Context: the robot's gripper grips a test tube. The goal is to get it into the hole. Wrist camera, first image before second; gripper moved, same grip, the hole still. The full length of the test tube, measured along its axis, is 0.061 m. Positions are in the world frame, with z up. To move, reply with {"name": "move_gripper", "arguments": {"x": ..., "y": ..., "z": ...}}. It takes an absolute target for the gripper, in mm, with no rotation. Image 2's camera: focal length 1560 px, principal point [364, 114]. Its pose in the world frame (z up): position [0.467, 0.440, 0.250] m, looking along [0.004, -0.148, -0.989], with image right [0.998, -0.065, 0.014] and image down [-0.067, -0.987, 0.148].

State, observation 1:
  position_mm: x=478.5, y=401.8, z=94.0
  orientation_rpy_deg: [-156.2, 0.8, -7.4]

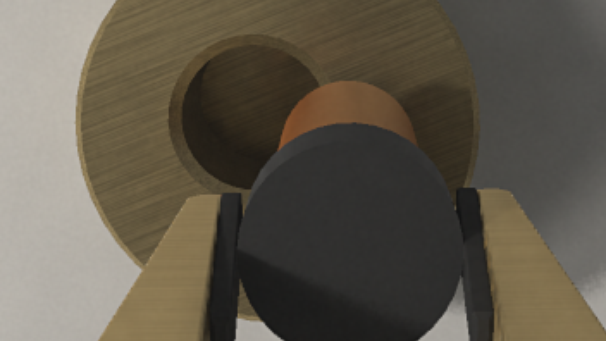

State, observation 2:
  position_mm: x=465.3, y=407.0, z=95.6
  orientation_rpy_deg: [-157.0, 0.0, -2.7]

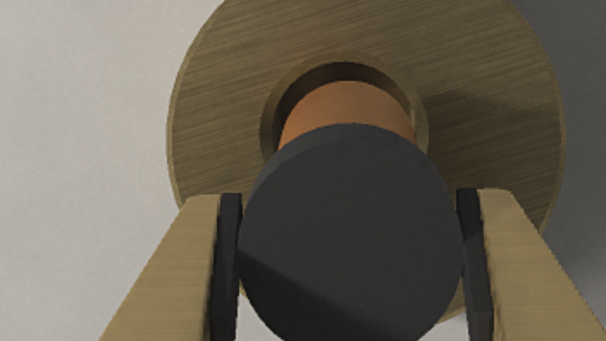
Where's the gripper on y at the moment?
407.0
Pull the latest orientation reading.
[-157.0, 0.0, -2.7]
